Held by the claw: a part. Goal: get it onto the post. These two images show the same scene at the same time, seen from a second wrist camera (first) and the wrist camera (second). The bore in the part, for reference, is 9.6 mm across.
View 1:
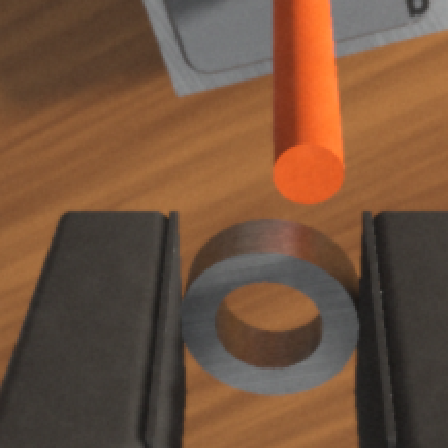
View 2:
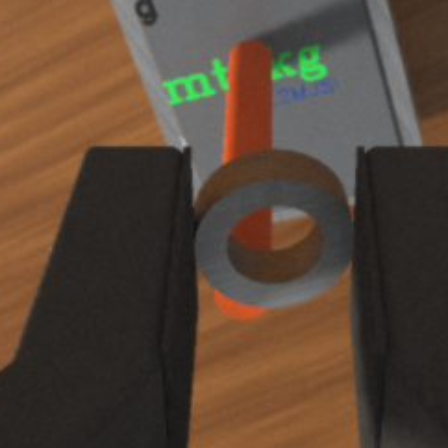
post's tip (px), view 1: [308, 174]
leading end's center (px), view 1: [273, 289]
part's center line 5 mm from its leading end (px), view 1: [269, 323]
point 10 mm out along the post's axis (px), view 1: [311, 239]
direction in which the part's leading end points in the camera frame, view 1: [0.08, -0.58, 0.81]
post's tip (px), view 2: [243, 297]
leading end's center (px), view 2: [270, 213]
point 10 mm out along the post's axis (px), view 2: [241, 361]
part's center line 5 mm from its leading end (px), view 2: [275, 243]
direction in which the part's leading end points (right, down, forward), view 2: [-0.08, -0.58, 0.81]
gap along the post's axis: 0.8 mm
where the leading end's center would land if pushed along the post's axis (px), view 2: [270, 208]
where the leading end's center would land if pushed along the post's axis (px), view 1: [273, 284]
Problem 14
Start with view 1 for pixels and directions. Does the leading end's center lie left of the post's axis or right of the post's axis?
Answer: left
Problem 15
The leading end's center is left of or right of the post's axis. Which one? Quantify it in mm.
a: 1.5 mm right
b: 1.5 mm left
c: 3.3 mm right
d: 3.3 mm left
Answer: d
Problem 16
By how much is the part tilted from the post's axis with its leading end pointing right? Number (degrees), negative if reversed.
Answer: +5
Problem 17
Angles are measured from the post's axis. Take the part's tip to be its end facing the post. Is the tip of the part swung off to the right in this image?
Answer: Yes.
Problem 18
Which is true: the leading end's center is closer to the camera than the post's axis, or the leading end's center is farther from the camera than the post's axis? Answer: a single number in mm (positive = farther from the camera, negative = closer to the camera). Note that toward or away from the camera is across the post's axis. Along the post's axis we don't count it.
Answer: +11.7
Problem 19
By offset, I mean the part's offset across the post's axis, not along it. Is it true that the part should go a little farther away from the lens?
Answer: No
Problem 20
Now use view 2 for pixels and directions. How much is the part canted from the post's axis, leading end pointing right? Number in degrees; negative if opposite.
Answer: -5
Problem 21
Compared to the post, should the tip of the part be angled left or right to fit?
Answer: Right.
